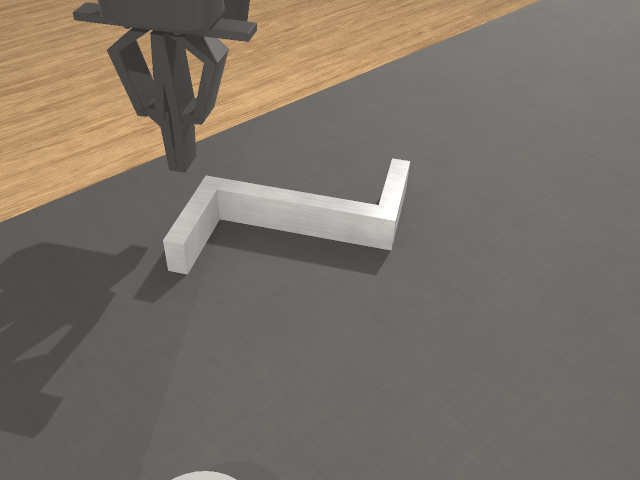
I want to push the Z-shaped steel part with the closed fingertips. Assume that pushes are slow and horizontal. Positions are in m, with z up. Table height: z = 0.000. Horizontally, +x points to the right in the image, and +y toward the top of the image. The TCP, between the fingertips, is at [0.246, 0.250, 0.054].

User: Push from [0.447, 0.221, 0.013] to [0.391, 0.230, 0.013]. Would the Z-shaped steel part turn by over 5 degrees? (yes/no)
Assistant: no
